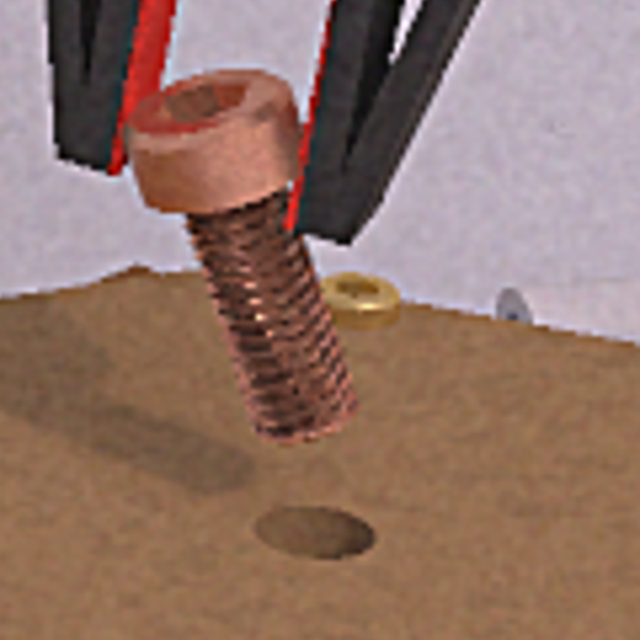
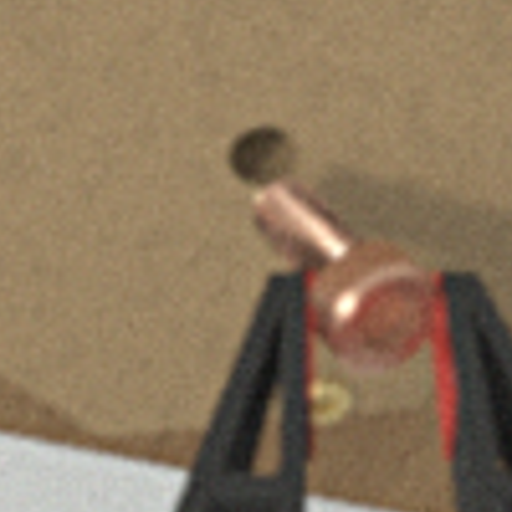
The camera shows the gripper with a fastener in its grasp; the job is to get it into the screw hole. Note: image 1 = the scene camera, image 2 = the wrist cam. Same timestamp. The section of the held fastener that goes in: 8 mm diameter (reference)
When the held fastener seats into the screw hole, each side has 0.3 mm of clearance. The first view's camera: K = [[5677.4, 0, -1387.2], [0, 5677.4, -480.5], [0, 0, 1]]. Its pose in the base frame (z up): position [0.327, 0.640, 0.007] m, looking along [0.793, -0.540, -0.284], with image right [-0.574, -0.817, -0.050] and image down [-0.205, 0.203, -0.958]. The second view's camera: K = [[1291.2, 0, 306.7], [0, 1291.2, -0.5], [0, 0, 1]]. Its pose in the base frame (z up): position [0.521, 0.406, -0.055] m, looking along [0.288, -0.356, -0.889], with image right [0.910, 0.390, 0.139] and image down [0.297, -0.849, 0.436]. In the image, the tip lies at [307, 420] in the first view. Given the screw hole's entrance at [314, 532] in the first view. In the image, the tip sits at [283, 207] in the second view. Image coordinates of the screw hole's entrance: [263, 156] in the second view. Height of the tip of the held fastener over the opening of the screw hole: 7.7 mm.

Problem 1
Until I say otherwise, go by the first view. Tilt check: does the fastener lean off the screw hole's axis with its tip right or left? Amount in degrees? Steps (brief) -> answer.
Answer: Tip at [307, 420]
20 mm back along its center line: [225, 172]
If it were straight, that would be at [317, 164]
The difference has a component of 90.8 px left
At about 14.57 px/mm, that's 90.8 / 14.57 = 6.2 mm
Its tail end leans asin(6.2 / 20) = 18° that way, so its tip points right
Answer: Right, 18 degrees
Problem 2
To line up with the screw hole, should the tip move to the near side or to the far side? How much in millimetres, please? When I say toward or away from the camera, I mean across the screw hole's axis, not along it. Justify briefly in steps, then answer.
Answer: The first view: tip at [307, 420], screw hole at [314, 532]
The second view: tip at [283, 207], screw hole at [263, 156]
Let g be the gap along the axis, d the offset away from the first view's camera, and s the offset to the right in the first view
s ≈ -0.8 mm
In the first view it looks 8.0 mm out along the axis: 0.9 g + 0.44 d = 8.0
In the second view it looks 6.2 mm out along the axis: 0.55 g + 0.83 d + 0.09 s = 6.2
Solving: g = 7.7 mm, d = 2.5 mm
Answer: Near side, 2.5 mm
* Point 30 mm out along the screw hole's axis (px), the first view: [329, 148]
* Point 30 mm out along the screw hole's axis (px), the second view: [296, 320]
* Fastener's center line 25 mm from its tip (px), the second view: [387, 321]
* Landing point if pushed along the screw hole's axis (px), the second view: [275, 170]
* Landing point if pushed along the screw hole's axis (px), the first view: [303, 516]
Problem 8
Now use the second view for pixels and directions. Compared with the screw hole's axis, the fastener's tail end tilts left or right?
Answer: Right
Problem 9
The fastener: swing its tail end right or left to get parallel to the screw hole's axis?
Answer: Left
